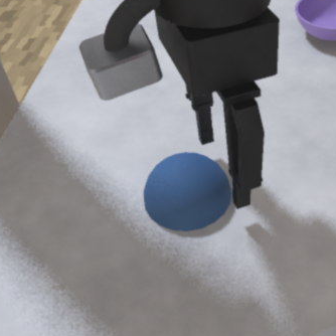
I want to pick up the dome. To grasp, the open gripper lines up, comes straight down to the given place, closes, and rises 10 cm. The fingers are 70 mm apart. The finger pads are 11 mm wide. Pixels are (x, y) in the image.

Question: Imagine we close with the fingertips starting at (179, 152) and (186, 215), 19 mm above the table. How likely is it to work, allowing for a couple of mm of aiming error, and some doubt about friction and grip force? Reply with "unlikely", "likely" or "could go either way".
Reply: could go either way
